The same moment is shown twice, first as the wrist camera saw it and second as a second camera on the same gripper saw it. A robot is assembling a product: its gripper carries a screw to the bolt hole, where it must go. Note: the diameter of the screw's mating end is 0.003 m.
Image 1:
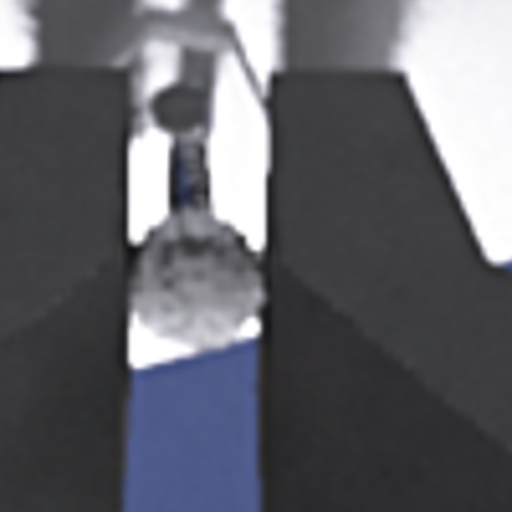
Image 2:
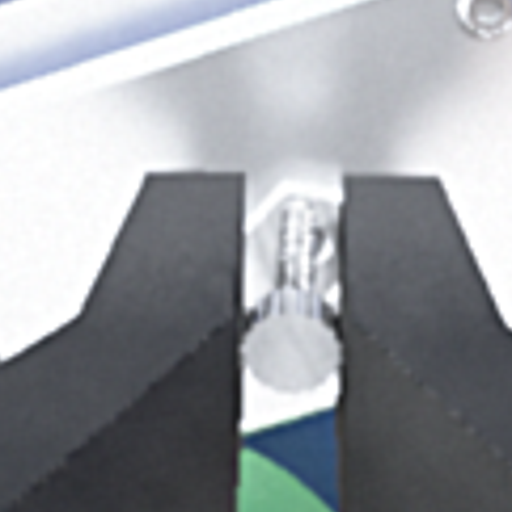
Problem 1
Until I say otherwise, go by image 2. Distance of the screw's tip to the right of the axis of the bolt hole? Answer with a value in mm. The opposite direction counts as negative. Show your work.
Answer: Tip at (299, 215), bolt hole at (305, 244)
Gap along the axis ≈ 0.3 mm
Pushed straight in, it lands at (299, 213)
Its miss has a component of 6.6 px left
Scale that way ≈ 11.92 px/mm
Offset = 6.6 / 11.92 = 0.6 mm
=> -0.6

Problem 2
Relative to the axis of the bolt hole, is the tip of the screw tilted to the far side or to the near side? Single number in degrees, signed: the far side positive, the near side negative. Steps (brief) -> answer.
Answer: Tip at (299, 215)
10 mm back along its center line: (294, 291)
If it were straight, that would be at (298, 281)
The difference has a component of 11.0 px to the far side
At about 11.85 px/mm, that's 11.0 / 11.85 = 0.9 mm
Its tail end leans asin(0.9 / 10) = 5° that way, so its tip points to the near side
=> -5

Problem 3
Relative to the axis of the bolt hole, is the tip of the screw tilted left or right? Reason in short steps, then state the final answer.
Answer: Tip at (299, 215)
10 mm back along its center line: (294, 291)
If it were straight, that would be at (298, 281)
The difference has a component of 4.2 px left
At about 13.2 px/mm, that's 4.2 / 13.2 = 0.3 mm
Its tail end leans asin(0.3 / 10) = 2° that way, so its tip points right
=> Right

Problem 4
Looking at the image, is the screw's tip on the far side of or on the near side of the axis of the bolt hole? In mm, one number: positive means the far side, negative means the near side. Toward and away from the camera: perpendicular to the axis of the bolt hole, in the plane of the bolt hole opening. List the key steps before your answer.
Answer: Image 2: tip at (299, 215), bolt hole at (305, 244)
Image 1: tip at (188, 153), bolt hole at (178, 111)
Let g be the gap along the axis, d the offset away from image 2's camera, and s the offset to the right in image 2
s ≈ -0.6 mm
In image 2 it looks -2.3 mm out along the axis: 0.5 g + 0.87 d = -2.3
In image 1 it looks 2.6 mm out along the axis: 0.5 g - 0.87 d + 0.03 s = 2.6
Solving: g = 0.3 mm, d = -2.8 mm
=> -2.8
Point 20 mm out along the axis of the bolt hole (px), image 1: (171, 306)
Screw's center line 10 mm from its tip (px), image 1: (191, 231)
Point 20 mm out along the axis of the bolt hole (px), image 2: (307, 395)
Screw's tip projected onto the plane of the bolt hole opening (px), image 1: (188, 151)

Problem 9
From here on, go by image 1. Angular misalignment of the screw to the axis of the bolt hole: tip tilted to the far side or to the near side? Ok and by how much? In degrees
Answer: 5° to the far side

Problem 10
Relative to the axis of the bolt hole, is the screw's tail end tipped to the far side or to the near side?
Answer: Near side

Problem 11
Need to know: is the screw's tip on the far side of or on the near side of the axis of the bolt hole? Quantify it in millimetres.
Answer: 2.8 mm to the far side
